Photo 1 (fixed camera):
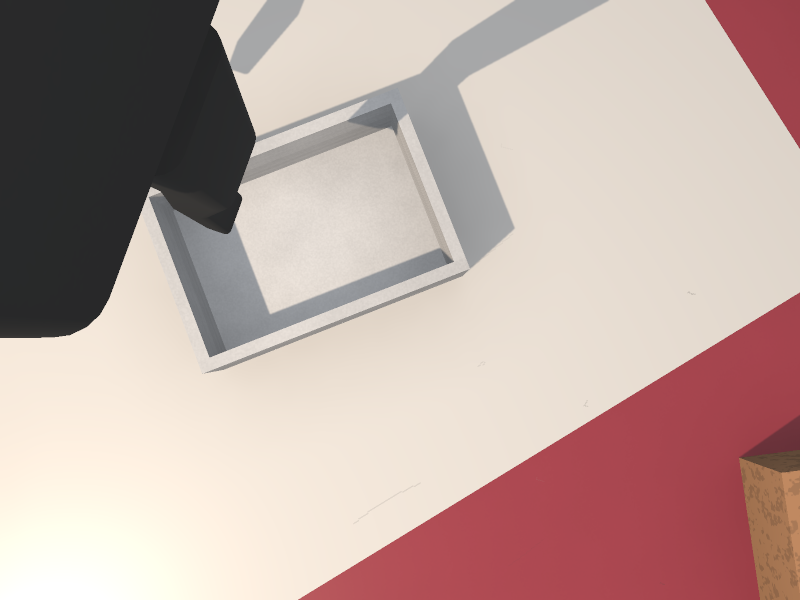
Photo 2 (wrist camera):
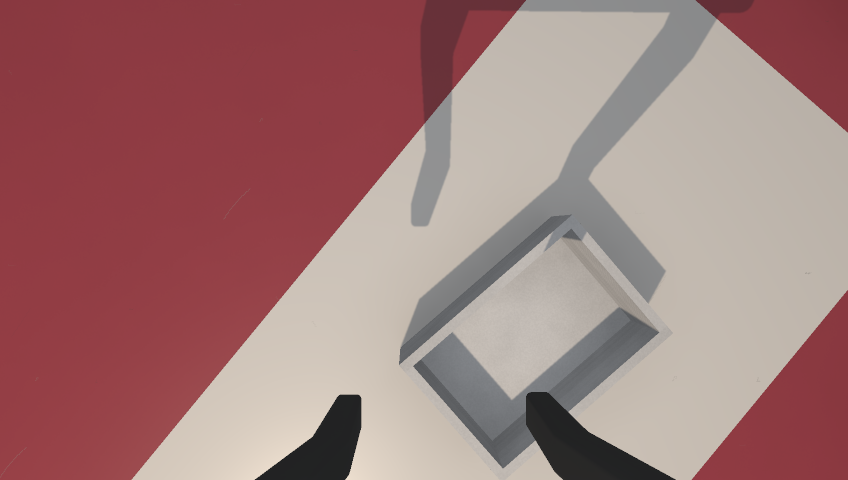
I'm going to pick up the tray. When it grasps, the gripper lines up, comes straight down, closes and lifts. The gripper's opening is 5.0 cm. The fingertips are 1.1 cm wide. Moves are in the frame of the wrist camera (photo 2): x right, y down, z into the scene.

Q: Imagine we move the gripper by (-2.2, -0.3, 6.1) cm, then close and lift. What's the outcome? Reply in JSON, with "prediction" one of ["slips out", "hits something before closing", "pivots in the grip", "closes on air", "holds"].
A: {"prediction": "holds"}

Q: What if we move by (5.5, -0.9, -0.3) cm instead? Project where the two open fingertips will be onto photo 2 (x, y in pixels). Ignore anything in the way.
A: (545, 386) and (712, 383)
